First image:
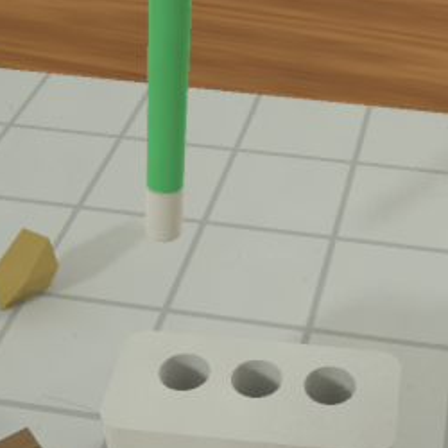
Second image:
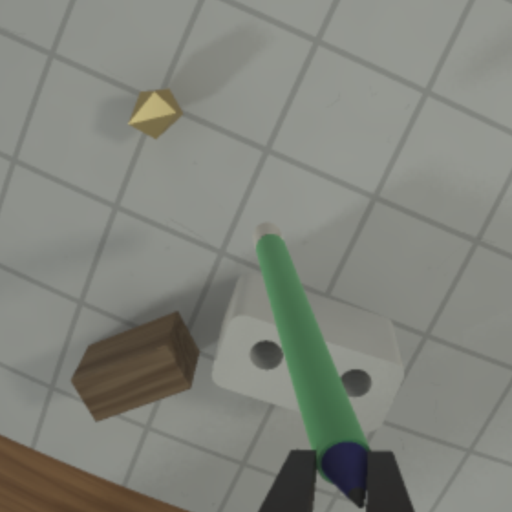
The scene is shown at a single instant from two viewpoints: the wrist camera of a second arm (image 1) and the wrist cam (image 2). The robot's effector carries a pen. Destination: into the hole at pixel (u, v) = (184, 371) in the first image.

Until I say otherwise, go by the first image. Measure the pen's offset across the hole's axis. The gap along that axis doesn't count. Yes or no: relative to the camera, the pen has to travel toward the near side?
Yes
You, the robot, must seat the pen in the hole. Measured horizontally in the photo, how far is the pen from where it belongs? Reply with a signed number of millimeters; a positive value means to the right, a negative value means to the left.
-0.8 mm
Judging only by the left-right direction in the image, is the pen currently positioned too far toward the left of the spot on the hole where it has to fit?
Yes
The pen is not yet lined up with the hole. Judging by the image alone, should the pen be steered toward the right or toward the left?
Toward the right
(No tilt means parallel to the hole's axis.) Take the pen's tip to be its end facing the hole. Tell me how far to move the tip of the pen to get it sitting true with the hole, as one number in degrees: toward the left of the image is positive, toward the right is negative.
-7°
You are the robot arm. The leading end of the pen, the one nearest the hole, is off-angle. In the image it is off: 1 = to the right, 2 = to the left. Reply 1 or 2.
2
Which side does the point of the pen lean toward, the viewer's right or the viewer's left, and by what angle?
The viewer's left, 7°
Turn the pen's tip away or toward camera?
away
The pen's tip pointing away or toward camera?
toward
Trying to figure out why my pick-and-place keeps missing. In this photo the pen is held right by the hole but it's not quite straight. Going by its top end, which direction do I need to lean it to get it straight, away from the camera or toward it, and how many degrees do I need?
Toward the camera, 4°
